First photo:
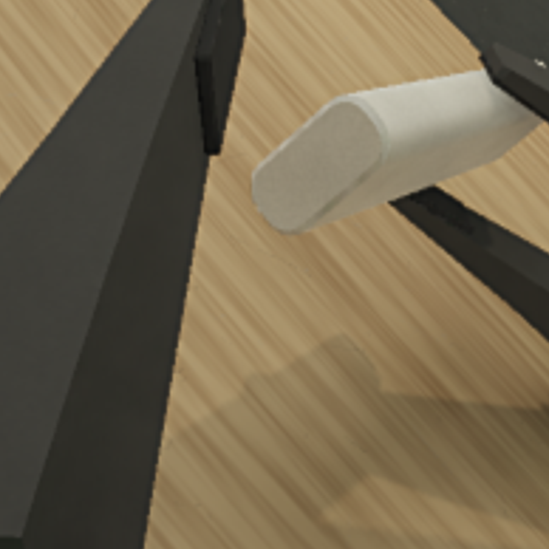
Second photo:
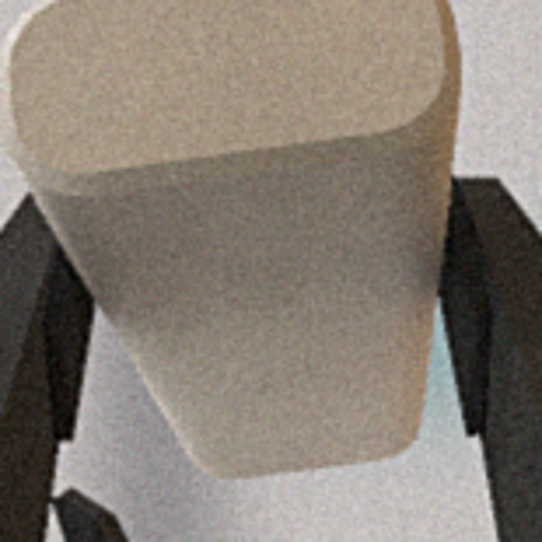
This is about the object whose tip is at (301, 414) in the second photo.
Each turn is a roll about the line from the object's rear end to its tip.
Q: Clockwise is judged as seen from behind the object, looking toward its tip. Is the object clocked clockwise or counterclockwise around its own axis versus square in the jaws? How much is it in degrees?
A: counterclockwise, 6.0 degrees

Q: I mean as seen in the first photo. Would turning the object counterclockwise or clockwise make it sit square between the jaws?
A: counterclockwise
